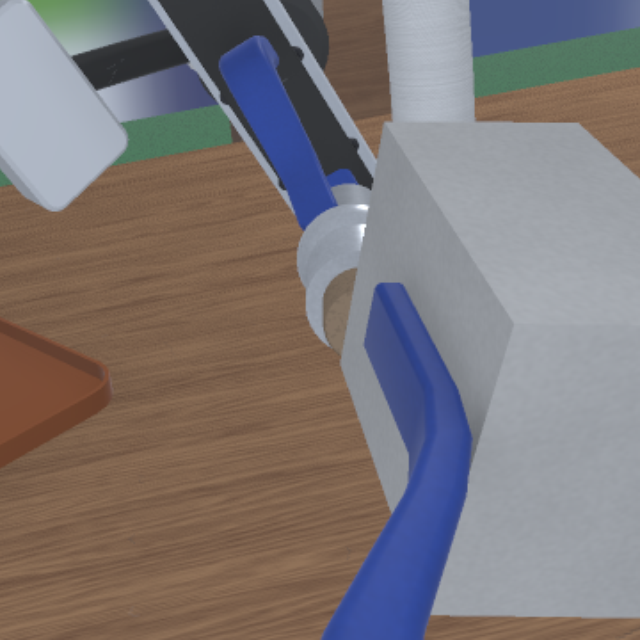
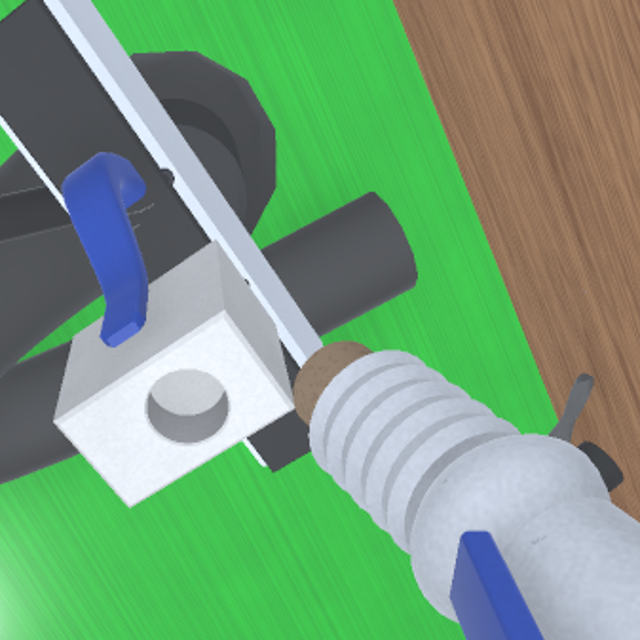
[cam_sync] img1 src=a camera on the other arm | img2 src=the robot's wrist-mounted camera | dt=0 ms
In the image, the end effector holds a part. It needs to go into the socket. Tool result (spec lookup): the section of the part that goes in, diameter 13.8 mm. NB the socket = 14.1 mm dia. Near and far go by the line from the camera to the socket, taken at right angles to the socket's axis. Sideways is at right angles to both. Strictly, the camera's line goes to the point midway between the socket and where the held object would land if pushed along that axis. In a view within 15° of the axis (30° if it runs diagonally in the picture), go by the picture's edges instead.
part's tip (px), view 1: (367, 326)
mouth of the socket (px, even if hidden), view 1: (442, 268)
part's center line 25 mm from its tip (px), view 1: (358, 280)
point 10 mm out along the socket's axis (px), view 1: (418, 227)
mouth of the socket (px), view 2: (187, 408)
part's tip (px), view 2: (334, 383)
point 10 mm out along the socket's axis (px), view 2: (188, 437)
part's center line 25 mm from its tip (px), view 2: (434, 469)
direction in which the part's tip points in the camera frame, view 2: [-0.37, -0.48, 0.79]
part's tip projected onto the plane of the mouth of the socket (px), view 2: (315, 326)
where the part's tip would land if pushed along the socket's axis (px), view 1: (404, 418)
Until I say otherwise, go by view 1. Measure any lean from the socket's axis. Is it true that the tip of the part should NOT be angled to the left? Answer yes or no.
yes
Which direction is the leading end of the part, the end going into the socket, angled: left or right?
left
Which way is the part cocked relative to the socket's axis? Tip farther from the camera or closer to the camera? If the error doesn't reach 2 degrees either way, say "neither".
closer
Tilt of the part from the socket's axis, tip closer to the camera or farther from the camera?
closer
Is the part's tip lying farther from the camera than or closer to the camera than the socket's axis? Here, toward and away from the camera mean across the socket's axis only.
farther
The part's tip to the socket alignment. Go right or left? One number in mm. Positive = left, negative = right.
-12.7
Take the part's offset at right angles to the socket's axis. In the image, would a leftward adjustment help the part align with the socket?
No
